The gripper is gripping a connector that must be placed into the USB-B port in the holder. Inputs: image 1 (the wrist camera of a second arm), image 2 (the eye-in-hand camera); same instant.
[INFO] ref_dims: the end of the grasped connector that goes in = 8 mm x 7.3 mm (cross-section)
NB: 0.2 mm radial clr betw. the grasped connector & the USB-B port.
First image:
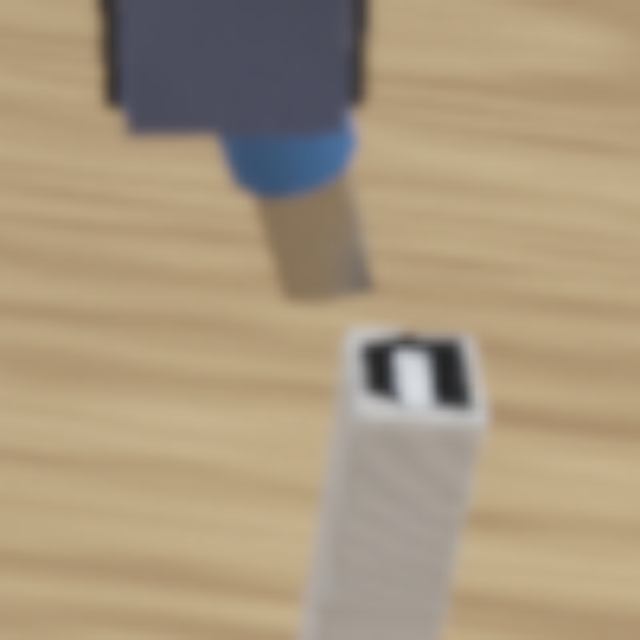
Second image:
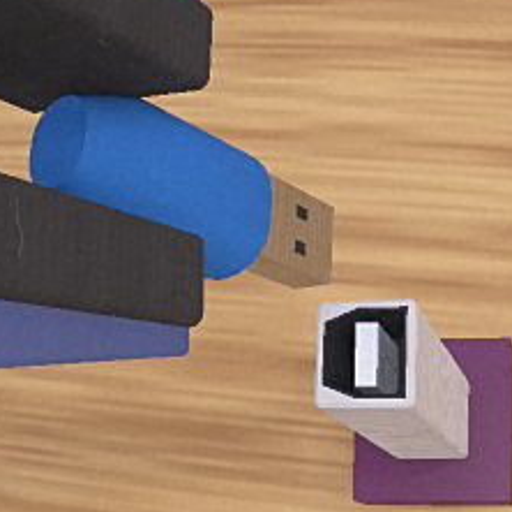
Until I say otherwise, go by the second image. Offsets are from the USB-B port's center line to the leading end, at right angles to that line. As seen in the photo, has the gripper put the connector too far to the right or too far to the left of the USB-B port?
It has put it too far to the left.

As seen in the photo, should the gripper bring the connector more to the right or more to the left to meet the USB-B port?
It should bring it more to the right.

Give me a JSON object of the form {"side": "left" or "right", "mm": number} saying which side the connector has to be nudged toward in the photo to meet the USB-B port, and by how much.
{"side": "right", "mm": 6}

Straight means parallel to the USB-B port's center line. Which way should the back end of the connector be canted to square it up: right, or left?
It should be canted right.

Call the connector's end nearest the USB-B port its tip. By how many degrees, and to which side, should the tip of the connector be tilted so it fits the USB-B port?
20° to the left

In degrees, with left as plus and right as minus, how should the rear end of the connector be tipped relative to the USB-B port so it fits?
-20°

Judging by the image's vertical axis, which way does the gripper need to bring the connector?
Down

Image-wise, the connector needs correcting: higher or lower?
Lower

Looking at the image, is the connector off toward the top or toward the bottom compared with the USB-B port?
It's off toward the top of the image.
